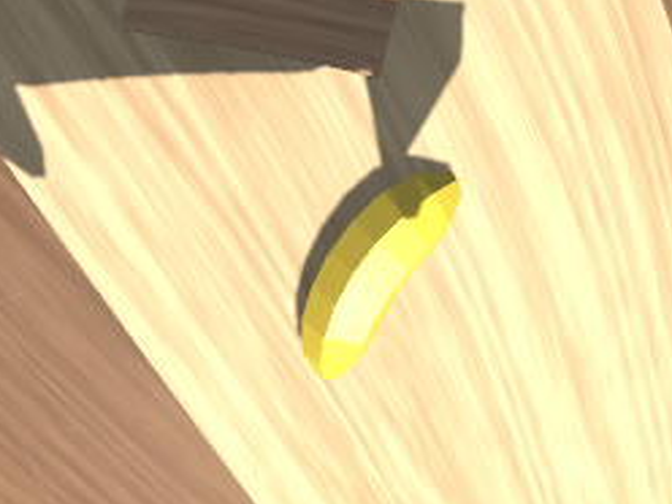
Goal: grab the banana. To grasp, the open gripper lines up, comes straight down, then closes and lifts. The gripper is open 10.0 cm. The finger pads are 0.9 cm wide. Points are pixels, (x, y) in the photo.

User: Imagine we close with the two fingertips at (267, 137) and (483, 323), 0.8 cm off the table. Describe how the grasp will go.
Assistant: It's held firmly, and lifts cleanly.
